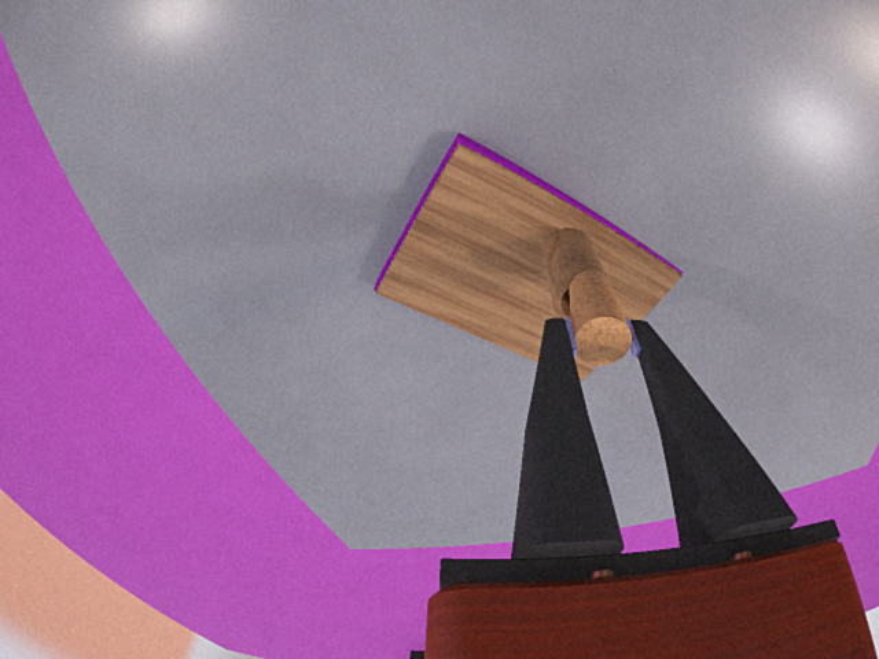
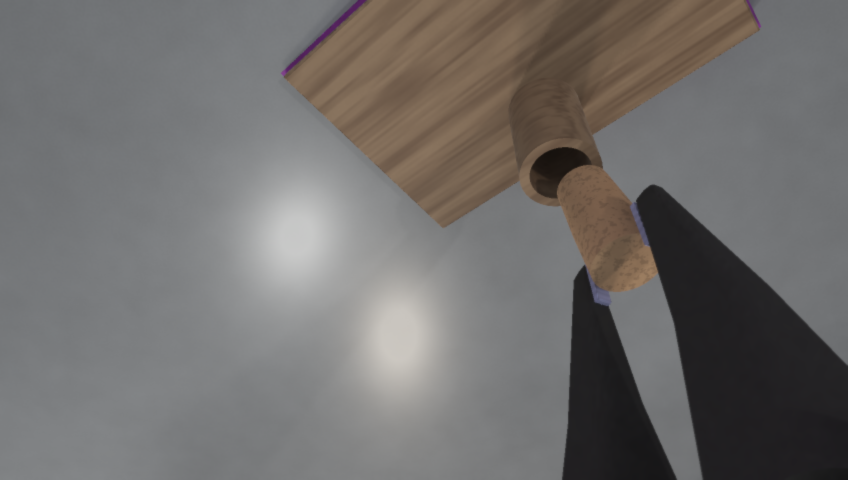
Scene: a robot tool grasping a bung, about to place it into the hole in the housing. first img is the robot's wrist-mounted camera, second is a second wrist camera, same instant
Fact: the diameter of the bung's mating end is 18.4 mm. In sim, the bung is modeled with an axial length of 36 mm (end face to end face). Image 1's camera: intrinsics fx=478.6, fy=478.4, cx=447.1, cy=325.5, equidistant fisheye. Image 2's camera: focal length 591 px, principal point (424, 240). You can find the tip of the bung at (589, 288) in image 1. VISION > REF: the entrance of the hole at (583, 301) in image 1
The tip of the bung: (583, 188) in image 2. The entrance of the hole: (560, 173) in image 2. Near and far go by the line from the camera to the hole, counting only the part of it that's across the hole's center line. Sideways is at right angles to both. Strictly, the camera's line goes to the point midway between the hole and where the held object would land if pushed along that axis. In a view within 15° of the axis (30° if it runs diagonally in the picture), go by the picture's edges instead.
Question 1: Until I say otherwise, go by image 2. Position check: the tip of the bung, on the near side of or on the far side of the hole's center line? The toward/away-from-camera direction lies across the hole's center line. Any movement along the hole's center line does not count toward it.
far side
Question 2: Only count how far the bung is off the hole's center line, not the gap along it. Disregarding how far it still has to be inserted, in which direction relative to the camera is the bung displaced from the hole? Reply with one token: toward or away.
away
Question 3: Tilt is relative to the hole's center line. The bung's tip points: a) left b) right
a
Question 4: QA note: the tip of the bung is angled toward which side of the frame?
Left
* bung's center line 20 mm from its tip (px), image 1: (596, 316)
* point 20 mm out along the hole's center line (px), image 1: (593, 334)
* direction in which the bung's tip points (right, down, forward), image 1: [0.13, -0.55, 0.82]
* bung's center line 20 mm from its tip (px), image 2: (606, 227)
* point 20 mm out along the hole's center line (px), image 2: (571, 214)
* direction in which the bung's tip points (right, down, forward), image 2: [-0.11, -0.61, 0.78]
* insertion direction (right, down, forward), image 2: [0.02, -0.65, 0.76]
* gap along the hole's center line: 2.2 mm
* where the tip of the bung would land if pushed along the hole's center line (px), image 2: (581, 183)
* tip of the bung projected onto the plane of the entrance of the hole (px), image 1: (588, 285)
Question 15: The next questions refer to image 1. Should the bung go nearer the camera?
No
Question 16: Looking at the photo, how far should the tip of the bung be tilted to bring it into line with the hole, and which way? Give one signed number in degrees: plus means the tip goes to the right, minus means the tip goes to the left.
-2.4°
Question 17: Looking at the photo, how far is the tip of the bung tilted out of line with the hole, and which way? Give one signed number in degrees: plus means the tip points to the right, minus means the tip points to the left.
2.4°
